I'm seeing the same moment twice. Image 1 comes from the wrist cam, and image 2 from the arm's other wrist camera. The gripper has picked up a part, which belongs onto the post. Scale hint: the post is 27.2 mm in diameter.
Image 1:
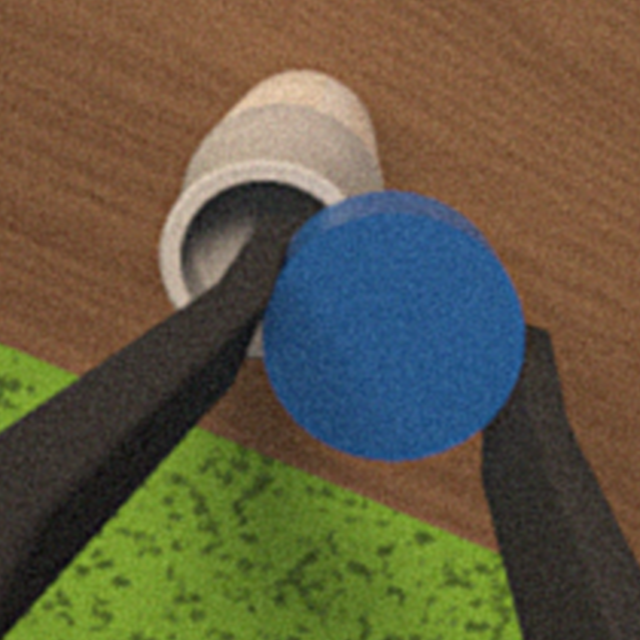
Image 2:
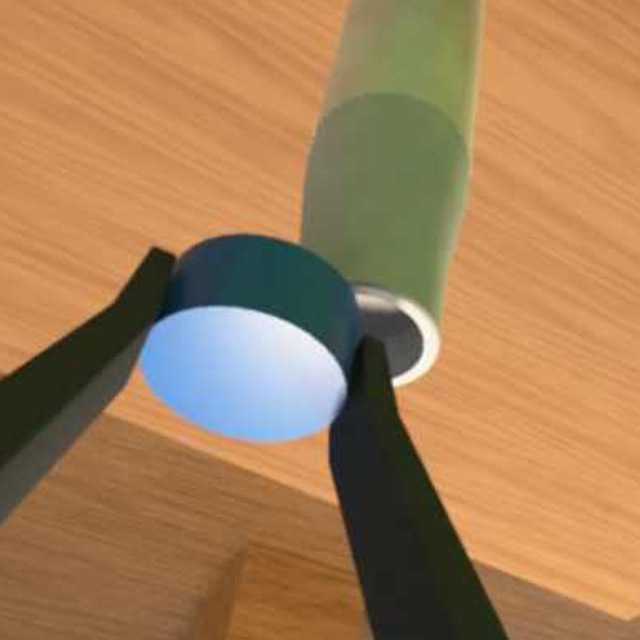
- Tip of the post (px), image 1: (267, 263)
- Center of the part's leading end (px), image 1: (391, 307)
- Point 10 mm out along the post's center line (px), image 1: (262, 282)
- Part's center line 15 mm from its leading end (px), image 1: (396, 339)
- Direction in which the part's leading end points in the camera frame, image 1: [-0.19, -0.31, 0.93]
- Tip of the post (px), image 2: (359, 340)
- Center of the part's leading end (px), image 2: (264, 306)
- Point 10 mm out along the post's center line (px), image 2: (351, 385)
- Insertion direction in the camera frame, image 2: [0.09, -0.76, 0.64]
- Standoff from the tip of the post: 0.2 mm
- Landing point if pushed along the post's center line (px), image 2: (264, 305)
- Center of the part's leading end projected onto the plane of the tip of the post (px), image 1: (391, 306)
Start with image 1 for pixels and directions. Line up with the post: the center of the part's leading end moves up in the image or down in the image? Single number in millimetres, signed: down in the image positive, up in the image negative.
-6.7
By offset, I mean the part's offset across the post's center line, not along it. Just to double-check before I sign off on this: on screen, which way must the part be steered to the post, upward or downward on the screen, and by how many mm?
Upward, 6.7 mm
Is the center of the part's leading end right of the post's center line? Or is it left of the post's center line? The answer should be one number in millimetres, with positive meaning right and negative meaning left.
+15.7
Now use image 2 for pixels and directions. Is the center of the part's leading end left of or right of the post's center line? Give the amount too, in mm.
Left, 16.8 mm
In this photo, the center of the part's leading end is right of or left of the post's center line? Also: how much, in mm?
Left, 16.8 mm
